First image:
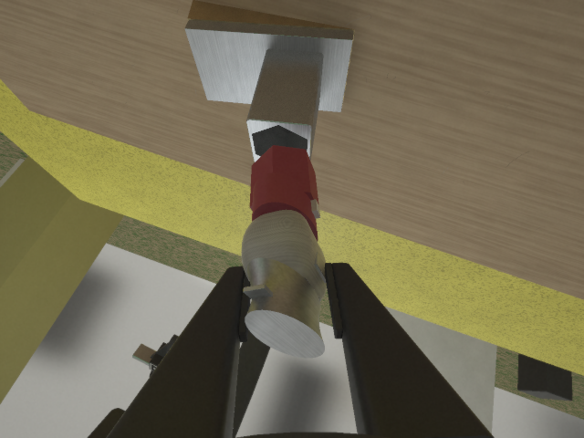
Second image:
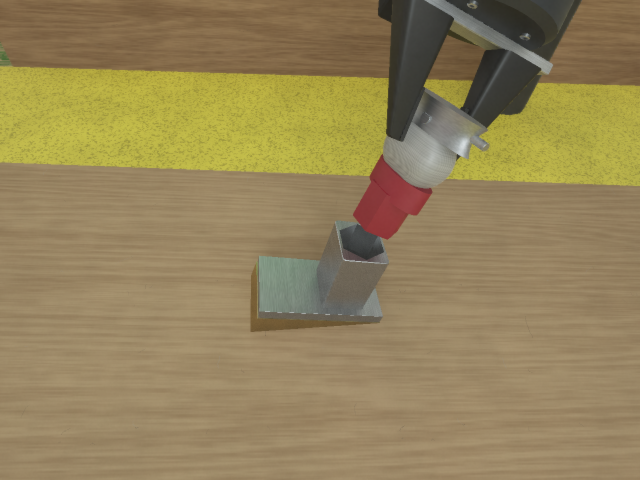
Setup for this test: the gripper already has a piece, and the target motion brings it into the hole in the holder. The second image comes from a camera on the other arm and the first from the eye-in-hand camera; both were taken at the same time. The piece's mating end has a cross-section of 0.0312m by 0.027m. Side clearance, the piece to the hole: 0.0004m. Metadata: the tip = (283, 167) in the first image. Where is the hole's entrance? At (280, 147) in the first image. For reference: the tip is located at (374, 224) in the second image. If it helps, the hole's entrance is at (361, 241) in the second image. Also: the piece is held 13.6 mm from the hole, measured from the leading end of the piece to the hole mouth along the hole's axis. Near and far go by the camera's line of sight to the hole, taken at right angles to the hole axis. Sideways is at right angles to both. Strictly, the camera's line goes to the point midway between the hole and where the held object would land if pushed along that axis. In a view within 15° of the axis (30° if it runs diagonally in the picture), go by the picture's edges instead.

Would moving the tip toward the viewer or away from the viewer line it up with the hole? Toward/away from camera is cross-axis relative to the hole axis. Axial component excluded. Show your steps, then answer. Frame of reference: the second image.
The second image: tip at (374, 224), hole at (361, 241)
The first image: tip at (283, 167), hole at (280, 147)
Let g be the gap along the axis, d the offset away from the second image's camera, and s the offset to the right in the second image
s ≈ 2.6 mm
In the second image it looks 12.9 mm out along the axis: 0.75 g + 0.66 d = 12.9
In the first image it looks 8.9 mm out along the axis: 0.78 g - 0.59 d + 0.2 s = 8.9
Solving: g = 13.7 mm, d = 3.9 mm
So: Toward
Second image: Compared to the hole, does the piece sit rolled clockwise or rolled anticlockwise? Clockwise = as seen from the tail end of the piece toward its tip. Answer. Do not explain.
Anticlockwise
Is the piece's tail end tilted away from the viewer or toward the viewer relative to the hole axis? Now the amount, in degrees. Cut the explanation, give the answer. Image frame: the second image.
13° away
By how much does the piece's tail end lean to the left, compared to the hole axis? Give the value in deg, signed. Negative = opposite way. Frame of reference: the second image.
-5
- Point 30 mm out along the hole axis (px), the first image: (269, 197)
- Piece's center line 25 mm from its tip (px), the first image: (285, 207)
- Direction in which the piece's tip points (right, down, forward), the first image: [-0.03, -0.80, 0.60]
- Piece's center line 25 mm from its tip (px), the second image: (394, 191)
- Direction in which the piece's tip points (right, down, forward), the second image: [-0.41, 0.76, 0.51]
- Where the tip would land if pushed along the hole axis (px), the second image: (367, 239)
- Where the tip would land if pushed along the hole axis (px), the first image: (288, 145)
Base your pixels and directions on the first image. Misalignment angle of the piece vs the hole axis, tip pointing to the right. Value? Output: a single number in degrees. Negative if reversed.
-9
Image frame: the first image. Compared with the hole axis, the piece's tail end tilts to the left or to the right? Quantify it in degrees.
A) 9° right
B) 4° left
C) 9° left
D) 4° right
A
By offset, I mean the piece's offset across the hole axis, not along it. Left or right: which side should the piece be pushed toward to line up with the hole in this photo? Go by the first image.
left
